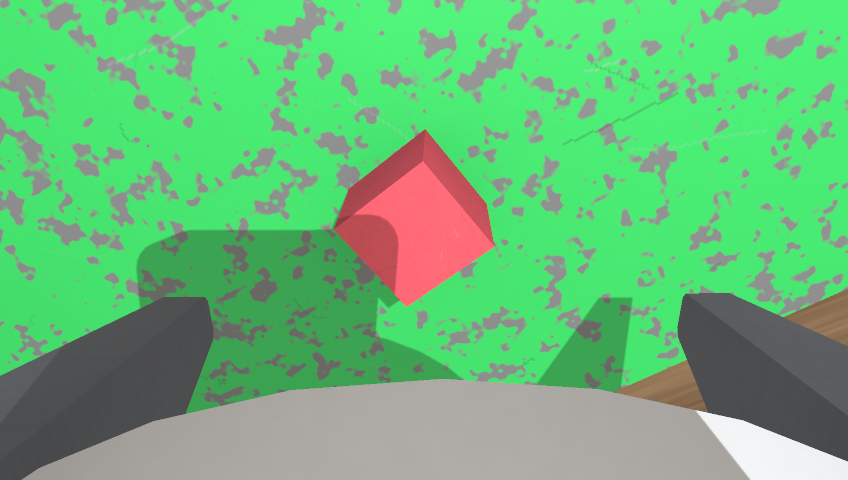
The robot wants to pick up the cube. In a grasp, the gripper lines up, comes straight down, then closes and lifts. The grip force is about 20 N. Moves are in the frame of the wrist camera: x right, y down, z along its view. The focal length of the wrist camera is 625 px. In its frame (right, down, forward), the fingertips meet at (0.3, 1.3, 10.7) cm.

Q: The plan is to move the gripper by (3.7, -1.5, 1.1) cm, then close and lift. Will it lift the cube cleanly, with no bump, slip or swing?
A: No.
